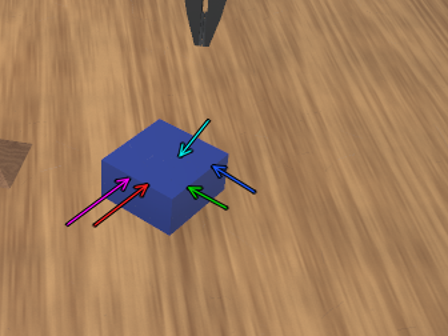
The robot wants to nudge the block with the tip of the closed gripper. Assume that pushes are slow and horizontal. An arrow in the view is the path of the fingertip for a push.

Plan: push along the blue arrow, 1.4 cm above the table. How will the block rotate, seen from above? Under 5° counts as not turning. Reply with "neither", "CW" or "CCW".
CCW
